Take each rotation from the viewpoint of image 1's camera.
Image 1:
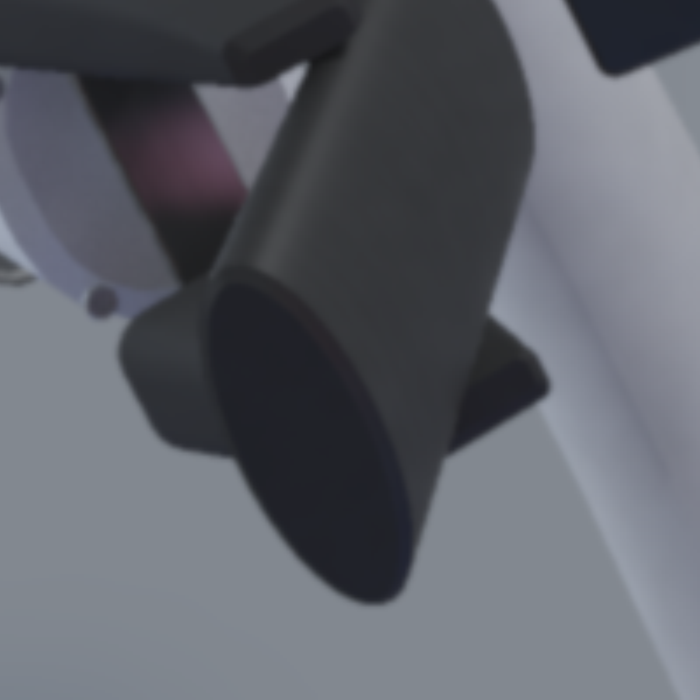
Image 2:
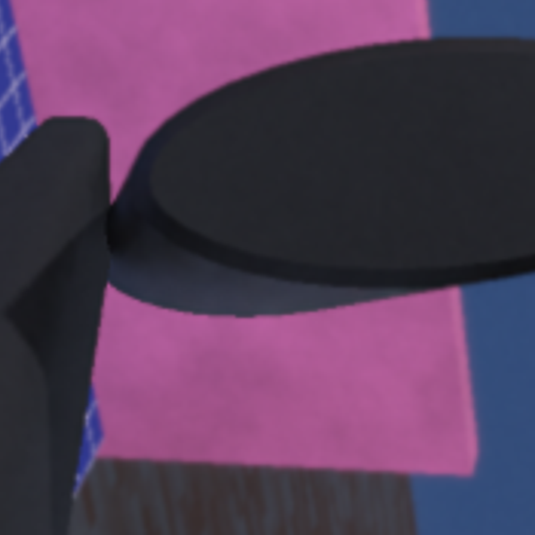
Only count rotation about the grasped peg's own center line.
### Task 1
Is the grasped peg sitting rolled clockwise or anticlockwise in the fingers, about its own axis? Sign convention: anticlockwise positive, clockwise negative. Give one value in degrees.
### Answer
-7
